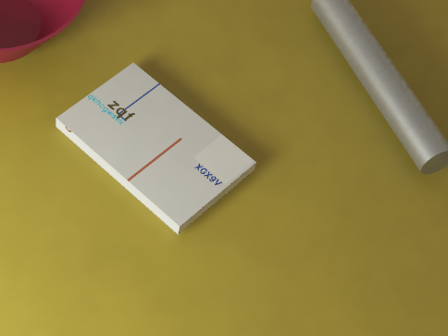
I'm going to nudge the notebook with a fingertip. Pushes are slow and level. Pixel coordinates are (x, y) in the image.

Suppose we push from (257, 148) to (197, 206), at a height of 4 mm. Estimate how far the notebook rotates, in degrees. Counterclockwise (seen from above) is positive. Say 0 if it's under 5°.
-35
